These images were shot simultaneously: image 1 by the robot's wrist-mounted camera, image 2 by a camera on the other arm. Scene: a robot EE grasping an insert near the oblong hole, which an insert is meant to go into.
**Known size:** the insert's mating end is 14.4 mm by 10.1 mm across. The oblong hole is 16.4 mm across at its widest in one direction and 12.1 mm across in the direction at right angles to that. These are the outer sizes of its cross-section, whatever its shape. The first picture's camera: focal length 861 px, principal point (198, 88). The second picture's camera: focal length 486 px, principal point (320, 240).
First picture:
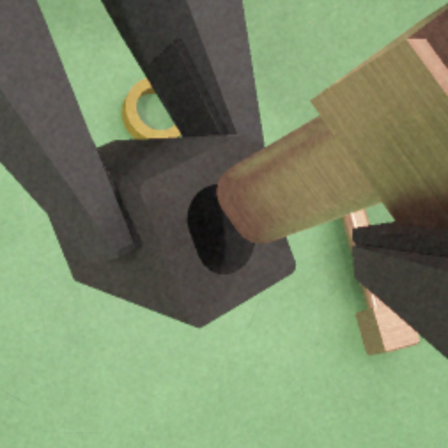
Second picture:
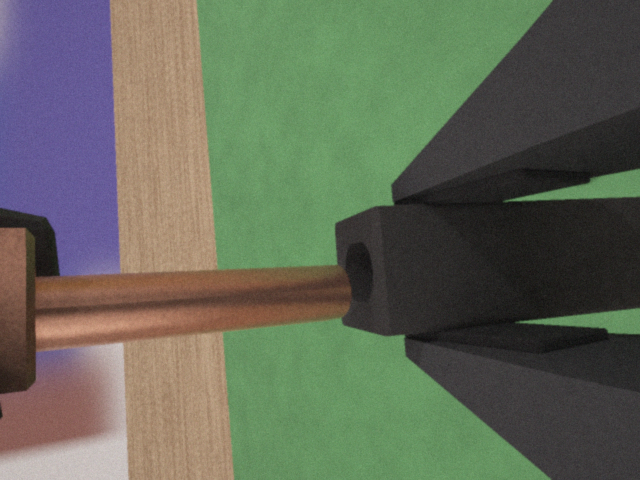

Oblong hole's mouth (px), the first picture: (221, 229)
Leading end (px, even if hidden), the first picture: (250, 204)
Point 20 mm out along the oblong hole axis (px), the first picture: (283, 238)
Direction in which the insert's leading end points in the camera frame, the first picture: [-0.34, 0.30, 0.89]
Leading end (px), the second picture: (332, 292)
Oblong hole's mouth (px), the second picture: (358, 272)
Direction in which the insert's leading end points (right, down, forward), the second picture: [0.86, -0.01, 0.50]
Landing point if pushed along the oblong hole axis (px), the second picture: (365, 290)
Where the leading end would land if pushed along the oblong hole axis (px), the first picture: (230, 202)
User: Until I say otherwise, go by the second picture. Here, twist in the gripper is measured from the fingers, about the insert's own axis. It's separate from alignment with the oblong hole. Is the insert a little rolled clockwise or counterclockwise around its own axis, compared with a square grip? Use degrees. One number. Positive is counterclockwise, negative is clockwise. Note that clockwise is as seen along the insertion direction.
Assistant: 28
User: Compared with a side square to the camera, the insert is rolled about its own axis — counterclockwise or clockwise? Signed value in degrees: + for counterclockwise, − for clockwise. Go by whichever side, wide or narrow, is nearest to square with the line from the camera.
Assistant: 7
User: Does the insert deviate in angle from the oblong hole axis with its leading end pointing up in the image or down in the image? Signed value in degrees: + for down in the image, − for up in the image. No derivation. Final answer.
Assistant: 1
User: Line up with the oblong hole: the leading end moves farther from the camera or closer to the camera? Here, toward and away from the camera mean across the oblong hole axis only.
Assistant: Farther
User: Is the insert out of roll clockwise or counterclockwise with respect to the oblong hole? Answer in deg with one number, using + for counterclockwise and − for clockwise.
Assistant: 9
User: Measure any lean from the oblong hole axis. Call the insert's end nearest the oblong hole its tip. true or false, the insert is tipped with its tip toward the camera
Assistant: false
